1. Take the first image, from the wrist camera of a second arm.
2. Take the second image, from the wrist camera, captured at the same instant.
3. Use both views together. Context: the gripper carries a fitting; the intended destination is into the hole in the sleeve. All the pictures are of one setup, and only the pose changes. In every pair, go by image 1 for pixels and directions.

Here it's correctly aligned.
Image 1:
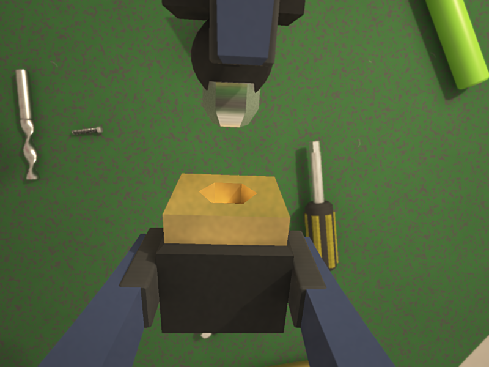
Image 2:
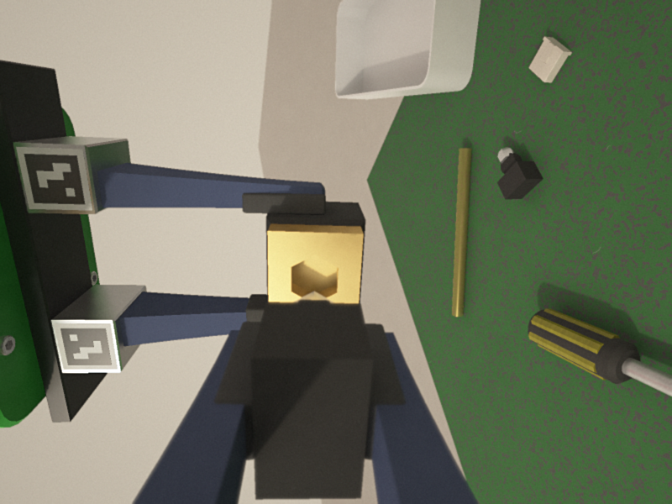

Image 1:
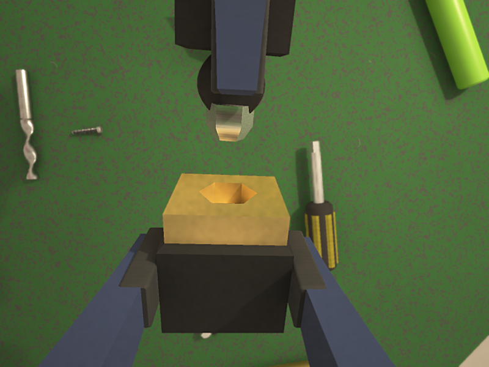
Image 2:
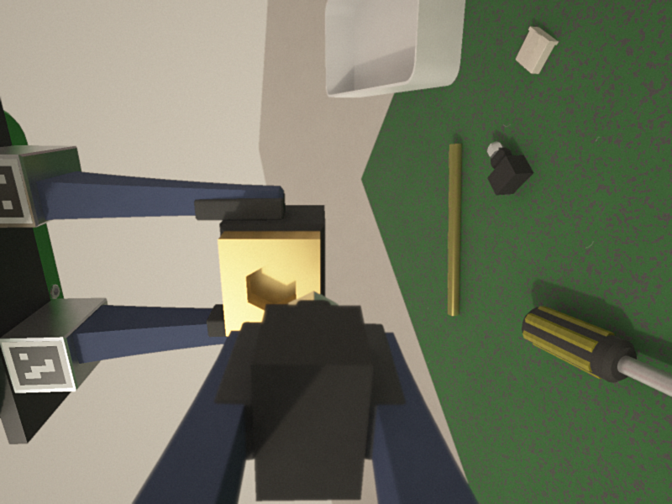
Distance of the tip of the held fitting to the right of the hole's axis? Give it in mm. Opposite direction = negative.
0
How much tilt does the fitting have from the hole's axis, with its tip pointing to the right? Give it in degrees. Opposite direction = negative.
-2
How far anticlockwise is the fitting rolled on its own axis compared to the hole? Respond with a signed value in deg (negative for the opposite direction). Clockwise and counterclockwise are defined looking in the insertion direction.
-2
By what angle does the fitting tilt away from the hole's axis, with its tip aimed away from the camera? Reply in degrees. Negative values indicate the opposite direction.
0
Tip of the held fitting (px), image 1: [228, 137]
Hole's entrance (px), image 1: [228, 192]
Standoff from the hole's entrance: 11 mm

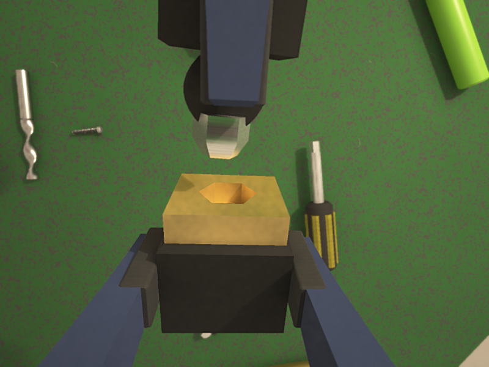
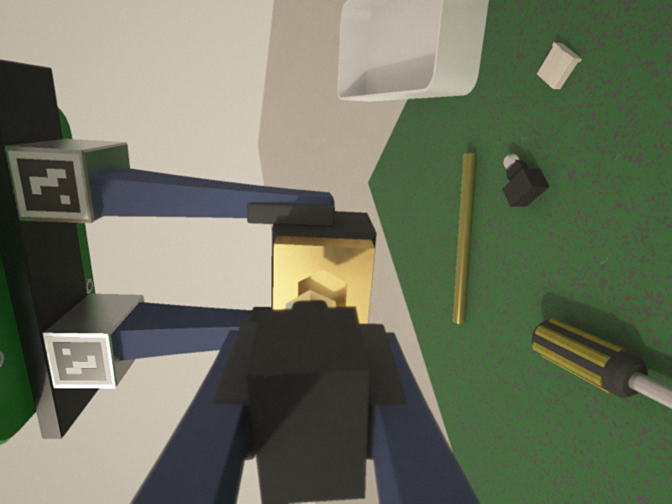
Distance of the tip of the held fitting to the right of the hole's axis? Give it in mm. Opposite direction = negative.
-2
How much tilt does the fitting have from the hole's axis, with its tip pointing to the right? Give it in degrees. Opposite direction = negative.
-4
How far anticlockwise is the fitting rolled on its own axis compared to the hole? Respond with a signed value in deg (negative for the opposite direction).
+4
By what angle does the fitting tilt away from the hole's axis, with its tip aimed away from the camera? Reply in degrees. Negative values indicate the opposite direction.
-1
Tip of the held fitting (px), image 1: [219, 154]
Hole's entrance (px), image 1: [228, 192]
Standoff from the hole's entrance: 10 mm

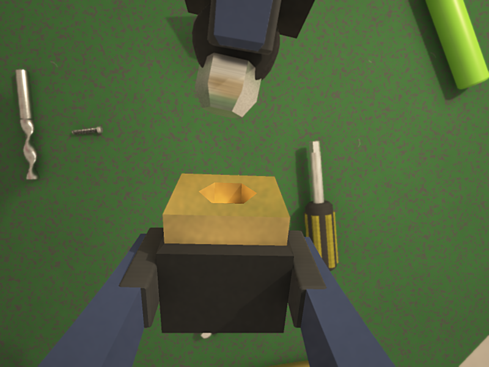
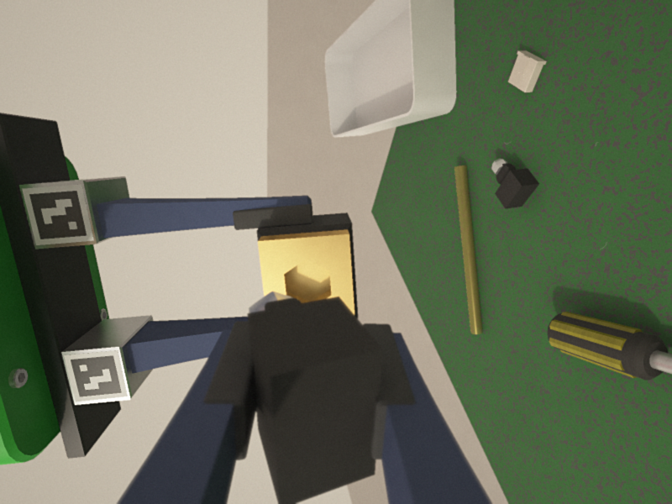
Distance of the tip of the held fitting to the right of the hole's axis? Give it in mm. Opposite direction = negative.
-2
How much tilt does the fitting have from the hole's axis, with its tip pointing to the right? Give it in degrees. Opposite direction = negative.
-10
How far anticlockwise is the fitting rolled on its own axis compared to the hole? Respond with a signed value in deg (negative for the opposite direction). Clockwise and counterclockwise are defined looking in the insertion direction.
-3
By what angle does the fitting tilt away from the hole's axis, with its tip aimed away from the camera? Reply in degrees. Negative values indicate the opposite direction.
-19
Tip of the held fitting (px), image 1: [222, 112]
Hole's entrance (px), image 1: [228, 192]
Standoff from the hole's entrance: 20 mm
